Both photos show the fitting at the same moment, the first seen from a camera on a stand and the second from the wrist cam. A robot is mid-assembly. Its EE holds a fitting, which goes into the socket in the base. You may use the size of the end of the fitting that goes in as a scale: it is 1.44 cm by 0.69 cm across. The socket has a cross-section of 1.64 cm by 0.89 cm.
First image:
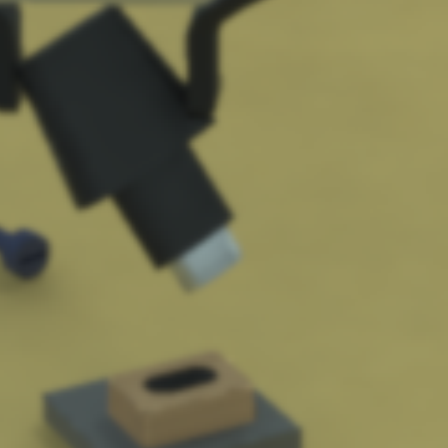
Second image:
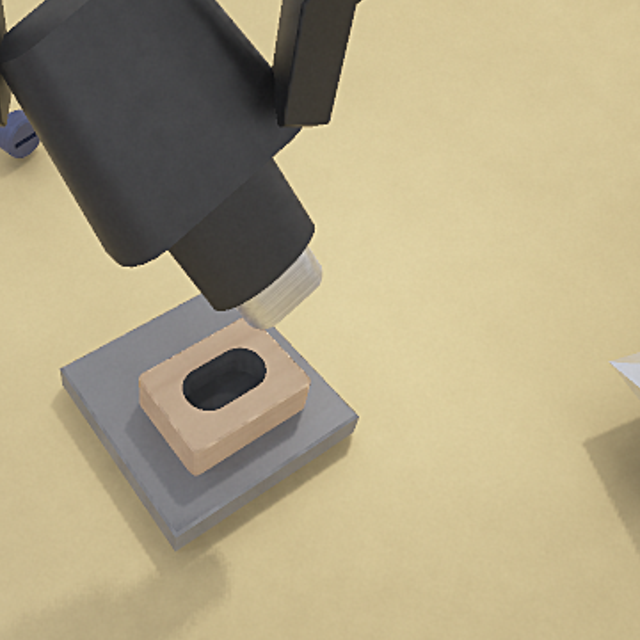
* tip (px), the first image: [214, 274]
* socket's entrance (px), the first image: [180, 379]
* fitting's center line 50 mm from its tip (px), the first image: [81, 62]
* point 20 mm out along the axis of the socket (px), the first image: [178, 292]
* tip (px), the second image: [285, 296]
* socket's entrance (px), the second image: [224, 378]
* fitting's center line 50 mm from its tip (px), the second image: [103, 37]
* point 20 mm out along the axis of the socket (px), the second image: [232, 309]
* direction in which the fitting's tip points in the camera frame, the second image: [0.53, 0.66, 0.53]
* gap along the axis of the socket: 25.0 mm
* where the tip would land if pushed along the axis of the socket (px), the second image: [269, 385]
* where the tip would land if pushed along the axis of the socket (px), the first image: [217, 384]

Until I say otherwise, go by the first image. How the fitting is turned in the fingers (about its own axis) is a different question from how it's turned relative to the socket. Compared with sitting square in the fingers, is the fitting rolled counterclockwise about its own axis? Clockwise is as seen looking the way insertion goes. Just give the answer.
yes

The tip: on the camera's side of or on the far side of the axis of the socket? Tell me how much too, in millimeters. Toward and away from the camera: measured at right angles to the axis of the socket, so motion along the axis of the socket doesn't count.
camera's side, 2.4 mm

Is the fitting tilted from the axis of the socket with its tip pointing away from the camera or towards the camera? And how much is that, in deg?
towards, 12°

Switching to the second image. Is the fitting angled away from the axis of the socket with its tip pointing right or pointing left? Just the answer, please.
right

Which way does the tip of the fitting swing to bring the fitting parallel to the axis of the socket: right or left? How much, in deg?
left, 32°
